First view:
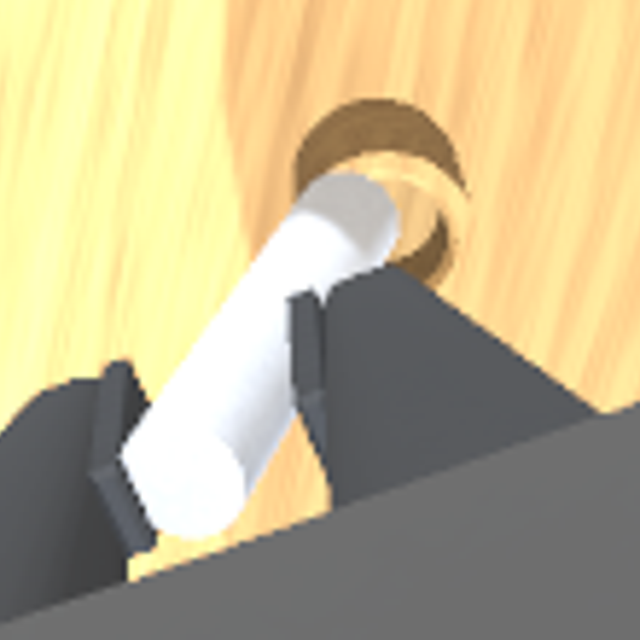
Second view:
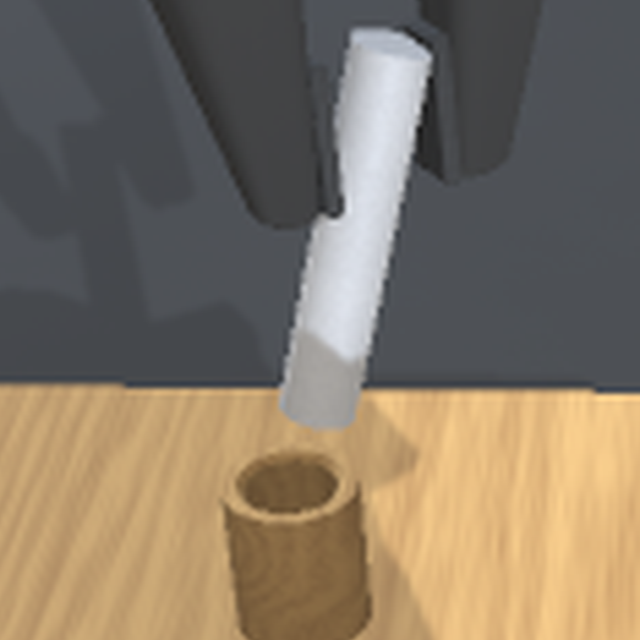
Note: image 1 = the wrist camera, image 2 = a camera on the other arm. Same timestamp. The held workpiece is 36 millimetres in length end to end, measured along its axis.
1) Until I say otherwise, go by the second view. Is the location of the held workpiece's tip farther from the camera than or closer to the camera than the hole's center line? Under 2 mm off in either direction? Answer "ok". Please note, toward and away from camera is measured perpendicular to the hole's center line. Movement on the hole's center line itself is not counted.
Closer
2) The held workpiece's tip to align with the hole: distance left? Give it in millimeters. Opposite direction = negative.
+3
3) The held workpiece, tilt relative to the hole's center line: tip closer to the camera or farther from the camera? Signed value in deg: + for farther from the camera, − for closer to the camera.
-6.5
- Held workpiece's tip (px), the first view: [348, 219]
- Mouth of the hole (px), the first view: [385, 240]
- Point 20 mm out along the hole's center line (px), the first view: [399, 334]
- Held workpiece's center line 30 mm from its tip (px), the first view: [217, 423]
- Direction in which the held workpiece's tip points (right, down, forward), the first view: [0.30, -0.44, 0.84]
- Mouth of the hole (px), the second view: [290, 481]
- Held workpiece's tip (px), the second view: [316, 411]
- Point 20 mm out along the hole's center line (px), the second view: [270, 308]
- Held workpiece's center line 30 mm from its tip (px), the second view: [377, 113]
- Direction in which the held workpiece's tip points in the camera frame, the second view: [-0.25, 0.85, 0.47]
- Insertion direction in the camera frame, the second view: [0.00, 0.79, 0.62]
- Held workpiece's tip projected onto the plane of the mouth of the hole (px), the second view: [326, 508]
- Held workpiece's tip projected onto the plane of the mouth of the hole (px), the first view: [344, 174]
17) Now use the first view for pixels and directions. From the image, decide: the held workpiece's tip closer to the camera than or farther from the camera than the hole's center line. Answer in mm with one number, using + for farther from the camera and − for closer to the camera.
-6
